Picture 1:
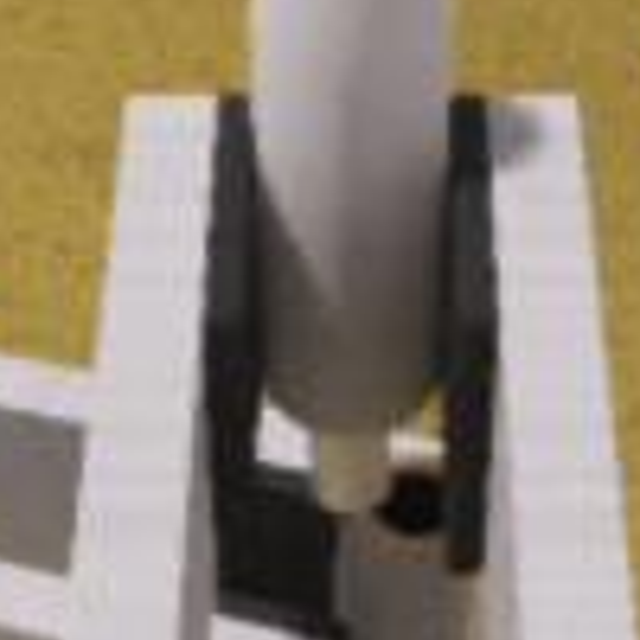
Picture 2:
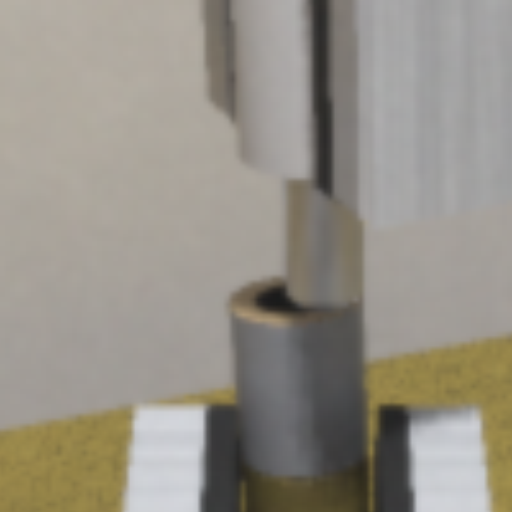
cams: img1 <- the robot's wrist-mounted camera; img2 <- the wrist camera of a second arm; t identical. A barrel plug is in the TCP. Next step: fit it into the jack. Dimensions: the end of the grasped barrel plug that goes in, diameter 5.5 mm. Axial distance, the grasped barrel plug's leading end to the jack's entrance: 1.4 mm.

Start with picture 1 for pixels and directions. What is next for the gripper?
Tilt the barrel plug's back end 4° right, pivoting on its tip. Shift the barrel plug 4.5 mm right and 0.7 mm farther from the camera. Then slide it straight in.
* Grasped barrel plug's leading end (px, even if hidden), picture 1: [349, 489]
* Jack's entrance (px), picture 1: [415, 503]
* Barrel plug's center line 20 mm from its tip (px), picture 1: [350, 272]
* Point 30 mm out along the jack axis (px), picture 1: [457, 167]
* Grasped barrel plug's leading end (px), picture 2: [325, 300]
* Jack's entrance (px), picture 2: [295, 299]
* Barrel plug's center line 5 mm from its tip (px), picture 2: [323, 233]
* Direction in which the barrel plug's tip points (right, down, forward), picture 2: [0.02, 0.84, 0.54]
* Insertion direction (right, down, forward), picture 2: [0.05, 0.87, 0.49]
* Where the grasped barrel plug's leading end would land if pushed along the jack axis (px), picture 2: [326, 318]
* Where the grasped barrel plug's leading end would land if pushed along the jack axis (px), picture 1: [348, 503]
